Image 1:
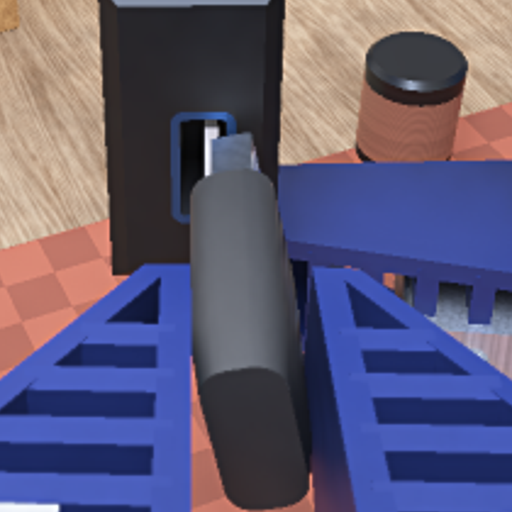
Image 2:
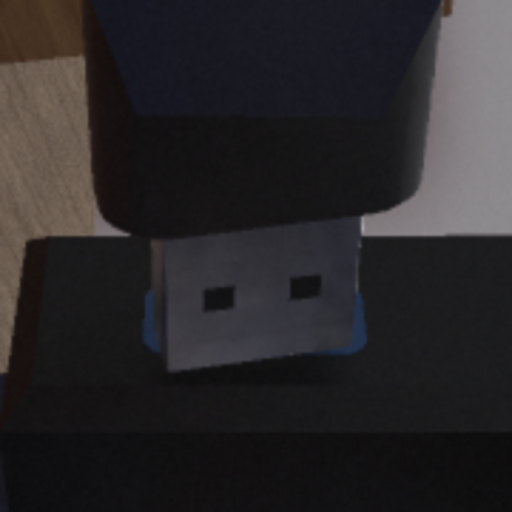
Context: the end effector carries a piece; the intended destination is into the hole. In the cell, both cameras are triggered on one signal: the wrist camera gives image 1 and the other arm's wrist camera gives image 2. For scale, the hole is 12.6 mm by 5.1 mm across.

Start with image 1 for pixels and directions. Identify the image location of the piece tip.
[240, 180]

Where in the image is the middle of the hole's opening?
[203, 169]

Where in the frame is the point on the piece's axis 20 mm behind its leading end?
[247, 293]

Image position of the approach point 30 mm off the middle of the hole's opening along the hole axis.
[205, 346]

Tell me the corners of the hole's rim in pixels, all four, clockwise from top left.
[179, 119], [227, 119], [225, 216], [180, 216]

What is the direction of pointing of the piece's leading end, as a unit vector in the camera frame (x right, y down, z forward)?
[0.03, -0.55, 0.83]

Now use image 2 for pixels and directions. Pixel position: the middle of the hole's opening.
[254, 318]

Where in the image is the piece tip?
[252, 338]

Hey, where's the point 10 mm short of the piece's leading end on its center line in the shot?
[255, 213]

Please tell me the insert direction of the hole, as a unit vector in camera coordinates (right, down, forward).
[0.01, 0.75, 0.66]

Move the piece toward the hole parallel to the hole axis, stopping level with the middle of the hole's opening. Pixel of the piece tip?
[251, 360]

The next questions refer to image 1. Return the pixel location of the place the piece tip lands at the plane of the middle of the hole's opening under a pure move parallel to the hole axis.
[240, 171]

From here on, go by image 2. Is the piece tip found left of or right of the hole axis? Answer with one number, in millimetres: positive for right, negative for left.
-0.1

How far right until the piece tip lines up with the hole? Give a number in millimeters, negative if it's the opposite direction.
0.1

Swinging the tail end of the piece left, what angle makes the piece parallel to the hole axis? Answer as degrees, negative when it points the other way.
0

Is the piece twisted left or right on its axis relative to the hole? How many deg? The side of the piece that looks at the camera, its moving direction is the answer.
11° right

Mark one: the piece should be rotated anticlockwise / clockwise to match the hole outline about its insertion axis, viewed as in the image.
clockwise

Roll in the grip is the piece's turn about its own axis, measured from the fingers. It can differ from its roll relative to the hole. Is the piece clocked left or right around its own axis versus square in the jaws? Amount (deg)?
13° right

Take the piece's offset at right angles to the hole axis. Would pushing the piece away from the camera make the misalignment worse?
No

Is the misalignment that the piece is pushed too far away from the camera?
No
